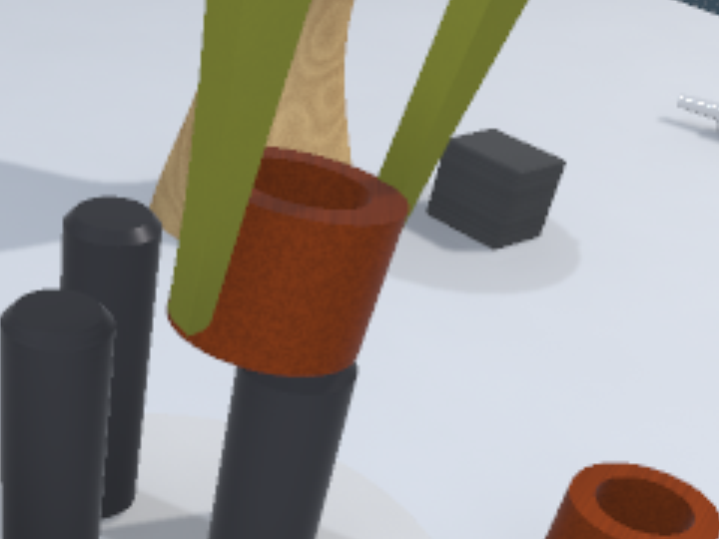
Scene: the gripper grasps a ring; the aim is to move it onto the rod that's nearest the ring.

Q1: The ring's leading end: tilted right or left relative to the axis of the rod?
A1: left
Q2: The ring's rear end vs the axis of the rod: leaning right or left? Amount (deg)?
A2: right, 5.2°
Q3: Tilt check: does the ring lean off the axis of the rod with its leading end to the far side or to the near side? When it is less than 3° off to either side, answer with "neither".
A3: near side
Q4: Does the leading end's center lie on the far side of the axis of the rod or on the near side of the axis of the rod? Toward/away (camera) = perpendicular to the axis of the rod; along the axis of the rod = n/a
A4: near side
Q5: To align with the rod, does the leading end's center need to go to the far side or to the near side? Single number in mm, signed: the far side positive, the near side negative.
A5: +2
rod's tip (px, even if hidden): (300, 350)
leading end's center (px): (261, 329)
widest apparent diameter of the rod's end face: 95 px
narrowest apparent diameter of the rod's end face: 47 px
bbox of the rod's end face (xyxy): [253, 327, 347, 375]
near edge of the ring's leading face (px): (252, 371)
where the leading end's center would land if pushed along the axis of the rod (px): (258, 349)
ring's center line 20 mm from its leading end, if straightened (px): (286, 195)
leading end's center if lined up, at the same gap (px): (304, 331)
